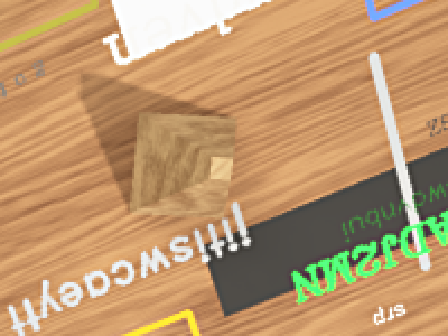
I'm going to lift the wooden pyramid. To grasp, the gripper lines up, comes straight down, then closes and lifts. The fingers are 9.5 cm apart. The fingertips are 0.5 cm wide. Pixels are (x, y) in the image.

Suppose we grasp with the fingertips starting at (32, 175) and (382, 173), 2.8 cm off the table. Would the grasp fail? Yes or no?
No
